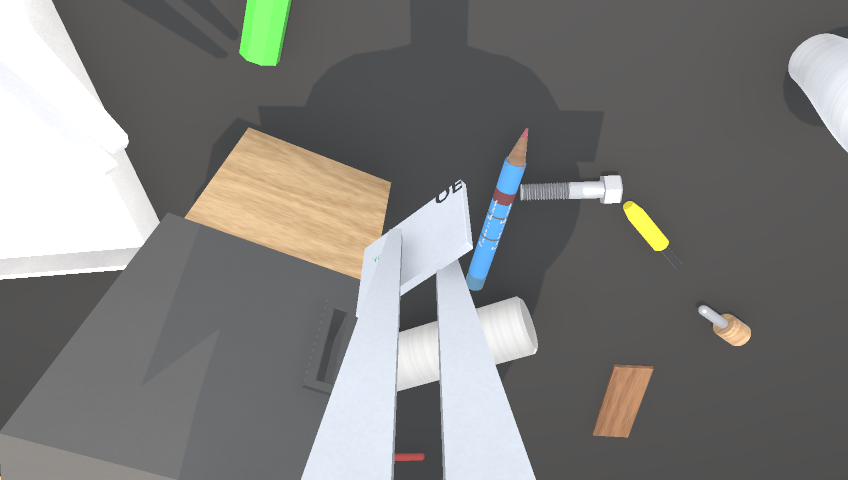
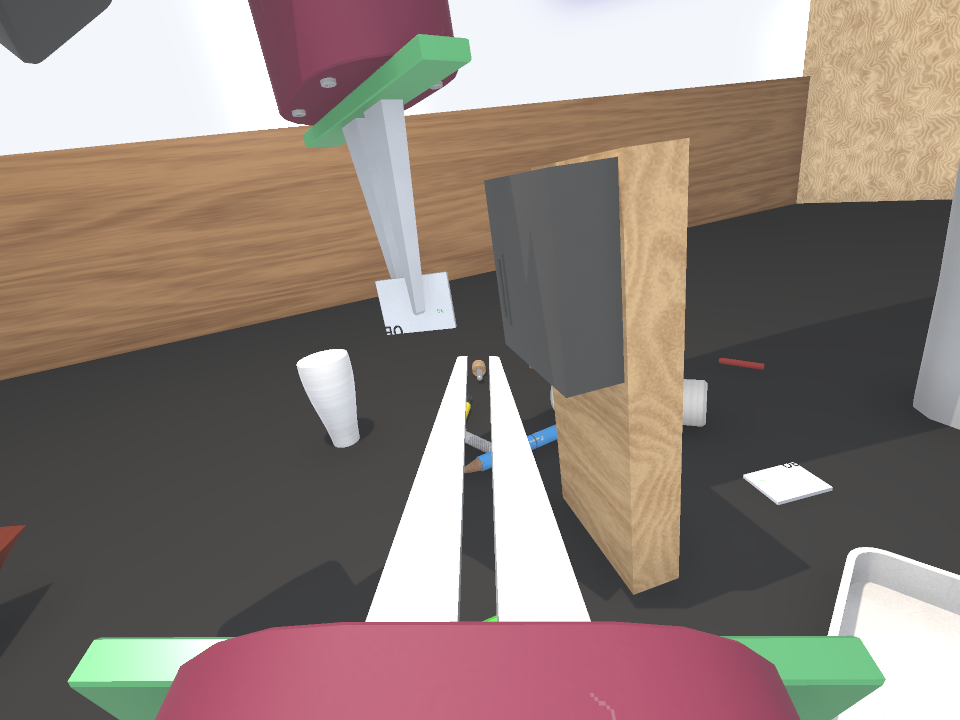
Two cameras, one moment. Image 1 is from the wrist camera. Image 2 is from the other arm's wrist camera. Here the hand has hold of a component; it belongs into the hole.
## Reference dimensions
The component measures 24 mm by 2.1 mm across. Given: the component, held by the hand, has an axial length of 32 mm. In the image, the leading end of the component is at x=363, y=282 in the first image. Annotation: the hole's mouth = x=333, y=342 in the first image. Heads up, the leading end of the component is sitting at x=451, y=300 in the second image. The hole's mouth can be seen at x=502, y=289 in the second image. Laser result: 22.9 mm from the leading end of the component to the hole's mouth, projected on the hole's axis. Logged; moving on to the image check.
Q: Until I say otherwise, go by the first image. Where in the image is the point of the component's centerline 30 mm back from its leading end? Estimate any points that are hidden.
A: x=459, y=216
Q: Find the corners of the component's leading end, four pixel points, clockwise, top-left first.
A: x=364, y=249, x=369, y=253, x=361, y=321, x=355, y=316
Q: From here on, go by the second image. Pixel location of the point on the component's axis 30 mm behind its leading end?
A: x=386, y=307
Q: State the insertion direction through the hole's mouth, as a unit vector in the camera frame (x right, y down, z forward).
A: [0.95, -0.23, 0.20]
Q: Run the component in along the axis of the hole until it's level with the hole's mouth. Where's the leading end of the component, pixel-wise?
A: x=502, y=289
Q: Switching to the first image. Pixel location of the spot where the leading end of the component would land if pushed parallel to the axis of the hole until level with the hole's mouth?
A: x=334, y=342
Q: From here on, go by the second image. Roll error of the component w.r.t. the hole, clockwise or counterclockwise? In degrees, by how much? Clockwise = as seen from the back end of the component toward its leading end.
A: counterclockwise, 3°
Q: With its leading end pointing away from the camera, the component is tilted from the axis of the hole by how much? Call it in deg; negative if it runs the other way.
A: -25
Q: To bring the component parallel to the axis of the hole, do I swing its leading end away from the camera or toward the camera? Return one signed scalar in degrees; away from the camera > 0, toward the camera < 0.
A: +25
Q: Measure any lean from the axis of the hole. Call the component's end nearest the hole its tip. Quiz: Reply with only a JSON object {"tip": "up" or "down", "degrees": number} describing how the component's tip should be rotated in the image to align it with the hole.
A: {"tip": "up", "degrees": 5}
